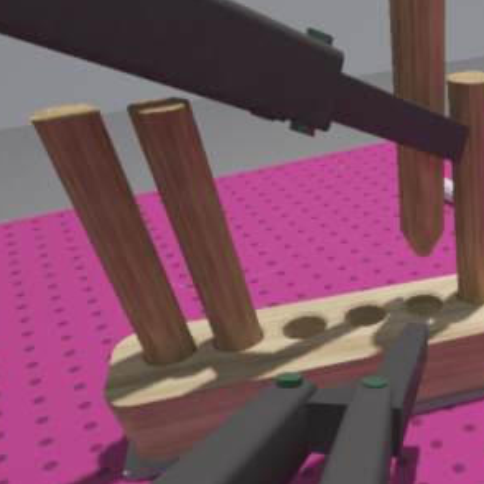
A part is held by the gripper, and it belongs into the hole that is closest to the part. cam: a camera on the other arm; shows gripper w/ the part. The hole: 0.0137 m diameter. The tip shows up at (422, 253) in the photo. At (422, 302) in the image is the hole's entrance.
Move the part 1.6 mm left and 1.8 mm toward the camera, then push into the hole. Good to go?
No. Tilt the part's top 3° left and 2° away from the camera, pivoting on its tip. Then make that move, and push it straight in.
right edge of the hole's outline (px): (443, 300)
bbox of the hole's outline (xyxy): [401, 291, 443, 313]
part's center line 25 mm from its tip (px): (421, 174)
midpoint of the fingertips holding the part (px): (434, 135)
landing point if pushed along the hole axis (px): (427, 299)
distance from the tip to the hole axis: 2.4 mm
